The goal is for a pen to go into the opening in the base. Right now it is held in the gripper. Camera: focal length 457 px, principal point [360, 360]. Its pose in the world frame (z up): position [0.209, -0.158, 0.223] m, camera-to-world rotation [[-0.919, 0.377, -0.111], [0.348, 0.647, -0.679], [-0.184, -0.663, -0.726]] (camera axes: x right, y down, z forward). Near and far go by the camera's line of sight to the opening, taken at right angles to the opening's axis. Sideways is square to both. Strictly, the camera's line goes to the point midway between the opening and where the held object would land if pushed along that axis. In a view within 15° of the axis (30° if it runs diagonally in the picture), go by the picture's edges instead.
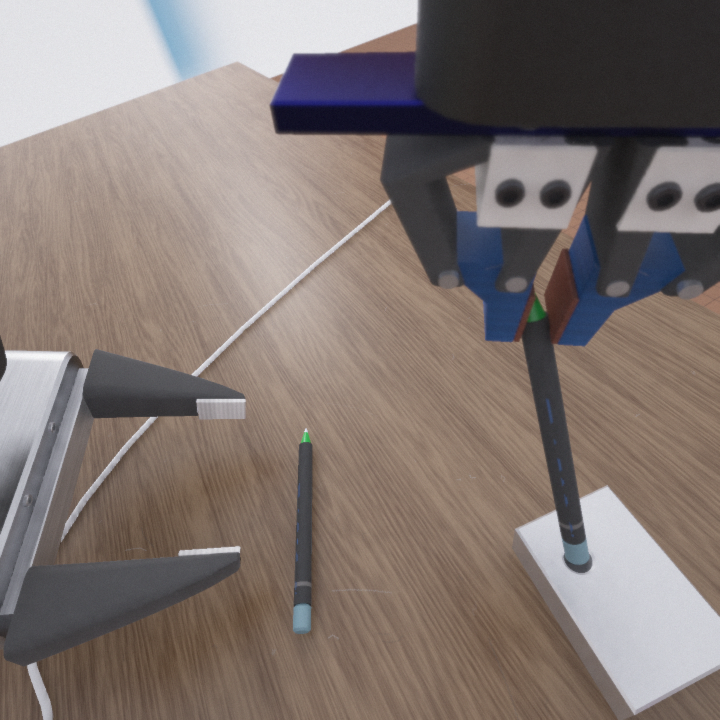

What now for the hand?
Tilt the pen's back end 21 degrees right and 13 degrees to the near side, pivoting on its lower end. Move the pen 8.0 mm to the far side. Then push it straight in.

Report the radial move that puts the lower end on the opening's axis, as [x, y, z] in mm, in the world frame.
[-7.1, -3.8, 0.0]

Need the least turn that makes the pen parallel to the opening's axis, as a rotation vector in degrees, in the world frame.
[-24, 0, 0]

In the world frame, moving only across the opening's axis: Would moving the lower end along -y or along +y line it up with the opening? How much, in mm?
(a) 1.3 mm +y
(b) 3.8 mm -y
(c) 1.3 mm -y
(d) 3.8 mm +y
b

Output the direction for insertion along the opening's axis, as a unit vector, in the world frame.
[0.00, 0.00, -1.00]

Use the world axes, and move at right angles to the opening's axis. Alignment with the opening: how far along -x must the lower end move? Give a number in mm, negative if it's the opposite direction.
7.1

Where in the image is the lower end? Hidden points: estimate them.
[577, 557]

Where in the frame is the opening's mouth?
[578, 558]

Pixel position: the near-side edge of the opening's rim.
[573, 569]

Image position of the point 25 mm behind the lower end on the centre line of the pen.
[567, 504]

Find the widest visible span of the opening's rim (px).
32 px

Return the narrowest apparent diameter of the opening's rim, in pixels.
25 px

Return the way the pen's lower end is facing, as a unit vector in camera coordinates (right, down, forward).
[0.31, 0.87, 0.38]

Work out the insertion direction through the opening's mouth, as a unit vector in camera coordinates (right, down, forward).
[0.18, 0.66, 0.73]

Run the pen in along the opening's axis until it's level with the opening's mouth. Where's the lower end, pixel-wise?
[569, 575]

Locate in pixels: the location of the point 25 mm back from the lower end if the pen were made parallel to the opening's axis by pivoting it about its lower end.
[590, 529]
